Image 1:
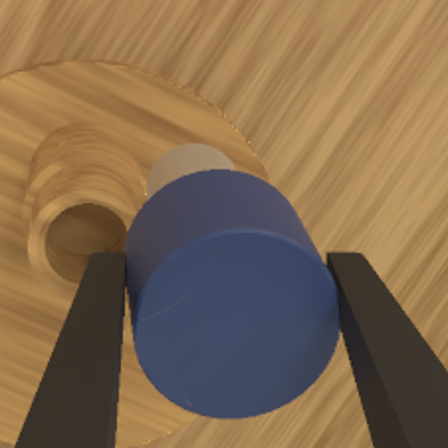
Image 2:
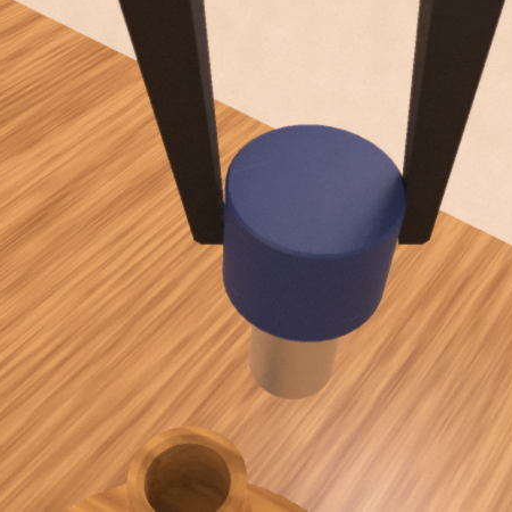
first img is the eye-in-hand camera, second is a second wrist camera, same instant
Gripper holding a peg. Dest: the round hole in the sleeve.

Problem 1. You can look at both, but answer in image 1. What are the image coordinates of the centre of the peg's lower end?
[192, 187]
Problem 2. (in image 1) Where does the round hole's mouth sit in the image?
[87, 246]
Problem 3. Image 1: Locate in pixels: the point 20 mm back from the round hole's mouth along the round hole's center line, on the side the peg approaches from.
[88, 285]
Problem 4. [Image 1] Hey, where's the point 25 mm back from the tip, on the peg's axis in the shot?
[211, 245]
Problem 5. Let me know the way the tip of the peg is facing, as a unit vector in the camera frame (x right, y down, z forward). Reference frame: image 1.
[-0.09, -0.27, 0.96]
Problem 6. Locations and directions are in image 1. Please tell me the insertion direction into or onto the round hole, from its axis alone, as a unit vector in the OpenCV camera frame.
[-0.09, -0.19, 0.98]
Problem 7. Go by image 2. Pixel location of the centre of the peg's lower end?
[291, 361]
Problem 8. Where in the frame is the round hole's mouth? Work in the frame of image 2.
[187, 478]
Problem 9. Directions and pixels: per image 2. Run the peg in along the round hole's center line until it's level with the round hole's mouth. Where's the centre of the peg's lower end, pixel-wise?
[285, 409]
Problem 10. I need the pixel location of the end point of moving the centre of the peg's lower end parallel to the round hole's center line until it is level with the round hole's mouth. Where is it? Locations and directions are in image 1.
[182, 162]
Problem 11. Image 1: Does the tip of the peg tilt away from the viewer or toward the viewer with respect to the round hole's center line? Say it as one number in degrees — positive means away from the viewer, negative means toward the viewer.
-4.5
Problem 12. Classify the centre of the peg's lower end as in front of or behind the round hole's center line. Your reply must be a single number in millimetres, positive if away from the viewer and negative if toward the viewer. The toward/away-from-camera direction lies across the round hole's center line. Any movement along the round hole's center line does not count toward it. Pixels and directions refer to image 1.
-13.1
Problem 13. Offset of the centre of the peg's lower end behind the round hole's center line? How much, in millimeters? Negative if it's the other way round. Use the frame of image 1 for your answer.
-13.1
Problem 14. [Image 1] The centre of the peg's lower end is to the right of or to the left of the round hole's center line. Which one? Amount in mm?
21.3 mm right
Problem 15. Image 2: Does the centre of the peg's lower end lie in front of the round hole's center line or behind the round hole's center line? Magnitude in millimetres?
16.3 mm behind
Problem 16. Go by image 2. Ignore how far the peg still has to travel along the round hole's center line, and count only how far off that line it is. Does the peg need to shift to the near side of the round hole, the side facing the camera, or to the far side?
near
